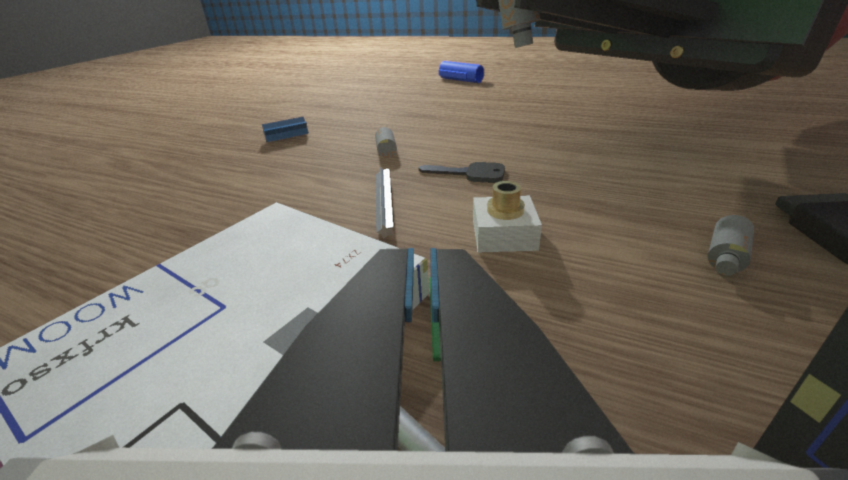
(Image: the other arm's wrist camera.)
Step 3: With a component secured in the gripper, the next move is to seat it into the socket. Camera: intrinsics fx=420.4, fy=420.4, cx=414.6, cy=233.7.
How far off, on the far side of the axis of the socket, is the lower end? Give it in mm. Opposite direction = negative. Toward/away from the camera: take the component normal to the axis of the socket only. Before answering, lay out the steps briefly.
Lower end at [523, 45], socket at [506, 187]
Gap along the axis ≈ 52.9 mm
Pushed straight in, it lands at [514, 183]
Its miss has a component of 3.5 px away from the camera
Scale that way ≈ 1.09 px/mm
Offset = 3.5 / 1.09 = 3.2 mm
So: 3.2
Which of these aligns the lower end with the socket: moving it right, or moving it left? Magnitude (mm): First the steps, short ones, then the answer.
Lower end at [523, 45], socket at [506, 187]
Gap along the axis ≈ 52.9 mm
Pushed straight in, it lands at [514, 183]
Its miss has a component of 6.8 px right
Scale that way ≈ 2.49 px/mm
Offset = 6.8 / 2.49 = 2.7 mm
So: left, 2.7 mm
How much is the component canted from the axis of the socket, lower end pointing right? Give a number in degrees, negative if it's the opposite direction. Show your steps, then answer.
Lower end at [523, 45]
10 mm back along its center line: [519, 14]
If it were straight, that would be at [526, 13]
The difference has a component of 6.4 px left
At about 3.07 px/mm, that's 6.4 / 3.07 = 2.1 mm
Its rear end leans asin(2.1 / 10) = 12° that way, so its lower end points right
So: 12
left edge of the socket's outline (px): [497, 186]
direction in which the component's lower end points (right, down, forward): [0.22, 0.92, 0.33]
